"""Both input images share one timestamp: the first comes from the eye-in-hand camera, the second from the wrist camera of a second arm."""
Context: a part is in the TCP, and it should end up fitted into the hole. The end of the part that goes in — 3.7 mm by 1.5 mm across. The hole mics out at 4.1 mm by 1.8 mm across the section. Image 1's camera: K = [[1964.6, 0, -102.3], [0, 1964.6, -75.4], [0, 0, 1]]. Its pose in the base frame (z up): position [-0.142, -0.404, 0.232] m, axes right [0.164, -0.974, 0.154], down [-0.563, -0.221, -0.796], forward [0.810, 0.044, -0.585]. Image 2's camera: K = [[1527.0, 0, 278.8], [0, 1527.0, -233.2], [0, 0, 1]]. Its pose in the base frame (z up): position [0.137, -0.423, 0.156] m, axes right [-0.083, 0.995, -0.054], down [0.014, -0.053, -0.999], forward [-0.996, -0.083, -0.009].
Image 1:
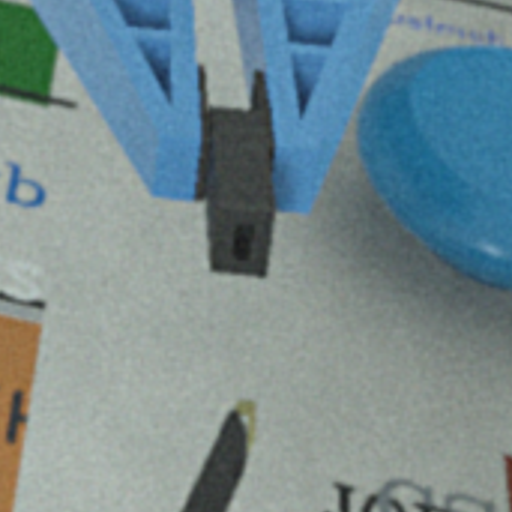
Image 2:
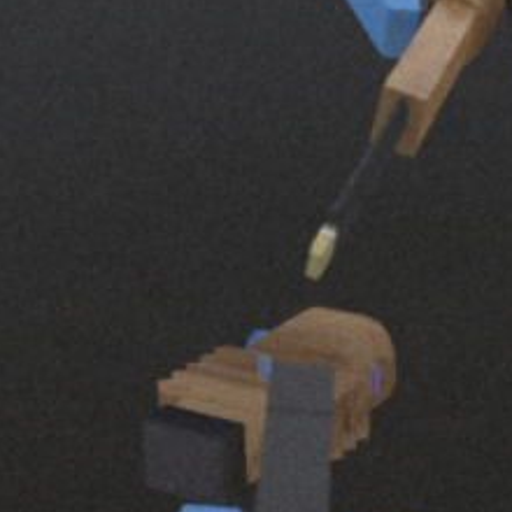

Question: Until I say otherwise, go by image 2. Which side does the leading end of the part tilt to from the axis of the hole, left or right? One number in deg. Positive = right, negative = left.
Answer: -16
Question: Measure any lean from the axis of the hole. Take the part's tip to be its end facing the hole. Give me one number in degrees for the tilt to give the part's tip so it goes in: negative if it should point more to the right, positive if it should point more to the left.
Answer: -16°
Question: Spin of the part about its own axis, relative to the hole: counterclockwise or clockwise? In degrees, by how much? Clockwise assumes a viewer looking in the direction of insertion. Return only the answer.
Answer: 8 degrees counterclockwise
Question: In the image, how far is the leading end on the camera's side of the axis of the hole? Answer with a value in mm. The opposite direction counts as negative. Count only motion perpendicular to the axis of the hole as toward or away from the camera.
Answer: -3.8
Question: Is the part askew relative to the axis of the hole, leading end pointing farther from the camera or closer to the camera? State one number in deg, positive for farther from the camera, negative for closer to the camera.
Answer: -1
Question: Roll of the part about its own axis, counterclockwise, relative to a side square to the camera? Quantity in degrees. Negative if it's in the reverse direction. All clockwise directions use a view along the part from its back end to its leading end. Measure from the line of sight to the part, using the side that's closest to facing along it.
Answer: -14
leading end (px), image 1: (249, 414)
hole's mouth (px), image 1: (243, 242)
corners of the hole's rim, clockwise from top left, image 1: (236, 222), (255, 224), (250, 261), (231, 259)
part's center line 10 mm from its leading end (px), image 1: (221, 475)
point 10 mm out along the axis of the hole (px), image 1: (248, 292)
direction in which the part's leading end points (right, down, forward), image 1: [0.39, -0.29, 0.87]
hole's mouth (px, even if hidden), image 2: (300, 398)
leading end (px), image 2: (312, 265)
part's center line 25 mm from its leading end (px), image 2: (379, 152)
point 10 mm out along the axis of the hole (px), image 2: (305, 326)
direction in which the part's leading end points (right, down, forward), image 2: [-0.34, 0.25, -0.91]
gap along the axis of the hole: 24.9 mm
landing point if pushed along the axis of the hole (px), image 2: (300, 434)
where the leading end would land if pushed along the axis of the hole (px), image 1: (235, 276)
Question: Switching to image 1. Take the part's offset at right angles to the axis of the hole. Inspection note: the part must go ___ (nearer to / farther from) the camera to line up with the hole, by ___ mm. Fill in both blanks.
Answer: Nearer to, 3.7 mm
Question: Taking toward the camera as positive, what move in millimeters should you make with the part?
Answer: 3.7 mm
